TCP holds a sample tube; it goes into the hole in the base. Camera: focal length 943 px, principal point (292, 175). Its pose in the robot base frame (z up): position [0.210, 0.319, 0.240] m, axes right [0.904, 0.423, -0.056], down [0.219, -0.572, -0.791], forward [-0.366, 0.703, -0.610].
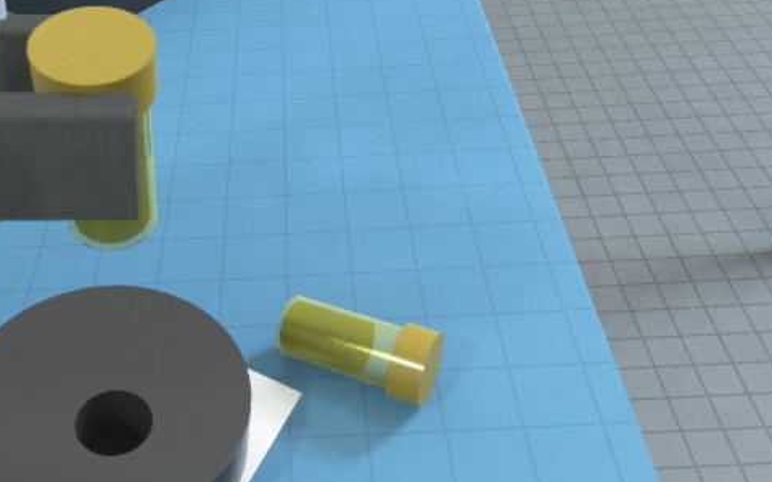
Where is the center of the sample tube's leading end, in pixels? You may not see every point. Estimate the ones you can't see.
(113, 219)
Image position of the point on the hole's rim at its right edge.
(152, 417)
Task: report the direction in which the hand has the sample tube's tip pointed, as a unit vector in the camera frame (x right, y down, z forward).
[-0.06, 0.70, 0.72]
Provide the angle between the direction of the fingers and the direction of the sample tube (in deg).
88.8°
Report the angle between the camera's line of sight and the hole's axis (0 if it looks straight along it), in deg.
34.3°
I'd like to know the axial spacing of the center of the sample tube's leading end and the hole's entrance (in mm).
78.6 mm
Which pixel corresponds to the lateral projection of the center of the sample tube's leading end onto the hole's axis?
(95, 220)
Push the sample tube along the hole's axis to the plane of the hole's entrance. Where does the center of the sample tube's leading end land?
(128, 421)
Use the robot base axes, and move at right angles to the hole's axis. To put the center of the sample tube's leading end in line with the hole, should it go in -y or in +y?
-y
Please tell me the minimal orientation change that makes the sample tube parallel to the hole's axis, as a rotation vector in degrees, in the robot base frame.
[-4, -1, 1]
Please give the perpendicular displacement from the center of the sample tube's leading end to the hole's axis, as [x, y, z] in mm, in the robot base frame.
[-3.3, -1.9, 0.5]
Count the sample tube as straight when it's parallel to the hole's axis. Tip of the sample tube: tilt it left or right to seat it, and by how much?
Left by 1.7°
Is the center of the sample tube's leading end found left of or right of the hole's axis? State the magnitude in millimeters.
Right, 3.8 mm
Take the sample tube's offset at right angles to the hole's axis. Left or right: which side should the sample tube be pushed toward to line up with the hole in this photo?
left
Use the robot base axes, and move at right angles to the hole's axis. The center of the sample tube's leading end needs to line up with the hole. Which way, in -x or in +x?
-x
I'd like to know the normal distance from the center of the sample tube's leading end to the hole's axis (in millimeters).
3.9 mm
